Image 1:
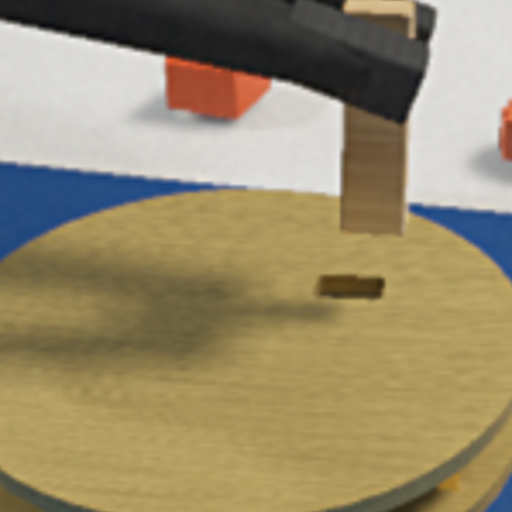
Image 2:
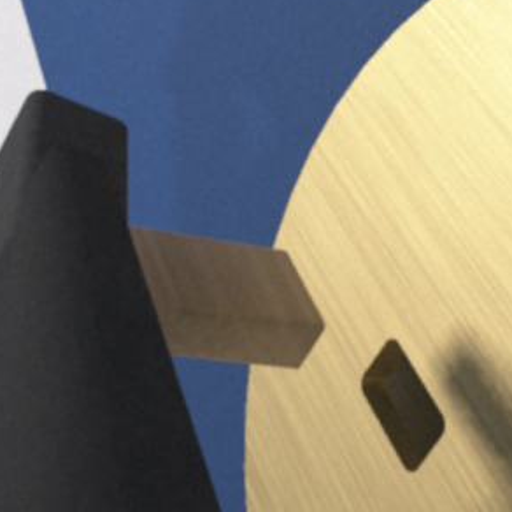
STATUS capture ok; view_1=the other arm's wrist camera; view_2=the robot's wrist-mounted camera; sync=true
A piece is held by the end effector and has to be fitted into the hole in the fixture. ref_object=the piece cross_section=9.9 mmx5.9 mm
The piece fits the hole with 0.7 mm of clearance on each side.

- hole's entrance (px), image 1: [349, 287]
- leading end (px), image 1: [373, 226]
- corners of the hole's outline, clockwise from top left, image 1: [318, 273], [386, 277], [381, 300], [312, 297]
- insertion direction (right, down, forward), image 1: [0.03, 0.91, 0.41]
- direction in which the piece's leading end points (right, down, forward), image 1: [-0.01, 0.92, 0.40]
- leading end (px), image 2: [292, 308]
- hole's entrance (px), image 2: [401, 403]
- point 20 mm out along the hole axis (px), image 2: [238, 388]
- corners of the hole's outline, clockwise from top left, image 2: [392, 332], [449, 426], [410, 479], [356, 383]
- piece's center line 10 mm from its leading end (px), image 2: [204, 296]
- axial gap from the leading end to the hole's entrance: 14.9 mm
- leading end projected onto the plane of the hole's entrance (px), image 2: [408, 323]
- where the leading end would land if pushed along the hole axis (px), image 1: [374, 307]
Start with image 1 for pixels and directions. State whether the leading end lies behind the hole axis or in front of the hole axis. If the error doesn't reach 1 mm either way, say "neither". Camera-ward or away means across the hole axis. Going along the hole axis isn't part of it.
in front
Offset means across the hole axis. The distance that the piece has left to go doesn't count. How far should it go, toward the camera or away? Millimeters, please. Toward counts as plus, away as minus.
-6.4 mm
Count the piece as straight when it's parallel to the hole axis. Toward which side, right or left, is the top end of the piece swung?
right
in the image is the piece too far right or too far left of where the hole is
too far right
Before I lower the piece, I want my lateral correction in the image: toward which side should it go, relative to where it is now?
The left.
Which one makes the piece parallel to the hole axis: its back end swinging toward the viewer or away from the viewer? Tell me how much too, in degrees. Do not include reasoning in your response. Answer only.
toward, 1°
